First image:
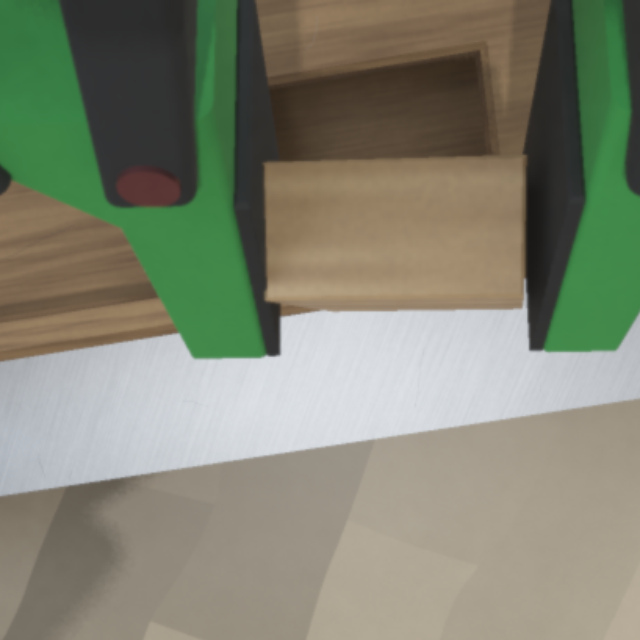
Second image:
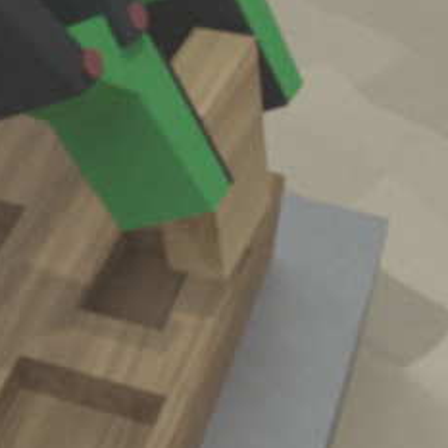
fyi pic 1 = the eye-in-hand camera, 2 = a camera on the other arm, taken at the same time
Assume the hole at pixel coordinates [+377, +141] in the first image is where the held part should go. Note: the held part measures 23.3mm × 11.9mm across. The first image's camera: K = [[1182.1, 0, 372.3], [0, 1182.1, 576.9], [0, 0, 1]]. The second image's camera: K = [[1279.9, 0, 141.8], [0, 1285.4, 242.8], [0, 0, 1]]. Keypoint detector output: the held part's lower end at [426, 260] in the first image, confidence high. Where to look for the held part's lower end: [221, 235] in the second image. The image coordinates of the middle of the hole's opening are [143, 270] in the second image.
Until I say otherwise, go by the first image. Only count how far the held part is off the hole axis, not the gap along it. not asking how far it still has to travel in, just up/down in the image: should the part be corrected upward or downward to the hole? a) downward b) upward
b

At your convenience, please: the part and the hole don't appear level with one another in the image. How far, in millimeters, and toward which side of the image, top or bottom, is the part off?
Toward the bottom, 13.6 mm

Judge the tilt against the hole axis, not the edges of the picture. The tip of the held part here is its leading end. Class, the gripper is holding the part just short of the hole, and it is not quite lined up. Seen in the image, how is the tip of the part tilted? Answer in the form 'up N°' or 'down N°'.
down 9°

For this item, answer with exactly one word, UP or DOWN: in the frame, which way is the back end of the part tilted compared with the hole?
UP

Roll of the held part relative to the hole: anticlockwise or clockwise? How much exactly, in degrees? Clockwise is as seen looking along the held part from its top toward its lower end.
clockwise, 8°

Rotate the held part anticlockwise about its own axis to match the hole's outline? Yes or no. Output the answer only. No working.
yes

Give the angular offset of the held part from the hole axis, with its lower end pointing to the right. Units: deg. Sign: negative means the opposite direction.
7

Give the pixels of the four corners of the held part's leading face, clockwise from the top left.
[331, 211], [523, 207], [522, 309], [333, 311]

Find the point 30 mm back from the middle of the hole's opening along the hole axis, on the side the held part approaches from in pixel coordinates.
[377, 139]

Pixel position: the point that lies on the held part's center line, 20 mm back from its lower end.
[412, 247]

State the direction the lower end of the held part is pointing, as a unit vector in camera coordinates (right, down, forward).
[0.12, -0.19, 0.97]

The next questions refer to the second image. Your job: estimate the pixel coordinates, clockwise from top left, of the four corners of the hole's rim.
[126, 217], [203, 237], [162, 328], [79, 306]

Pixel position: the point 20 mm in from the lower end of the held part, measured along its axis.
[210, 158]

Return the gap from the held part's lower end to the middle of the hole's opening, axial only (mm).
10.9 mm

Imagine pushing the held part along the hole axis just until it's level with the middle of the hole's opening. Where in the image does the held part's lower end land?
[216, 276]

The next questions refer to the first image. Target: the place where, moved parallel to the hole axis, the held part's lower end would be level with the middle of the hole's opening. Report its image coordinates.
[423, 253]
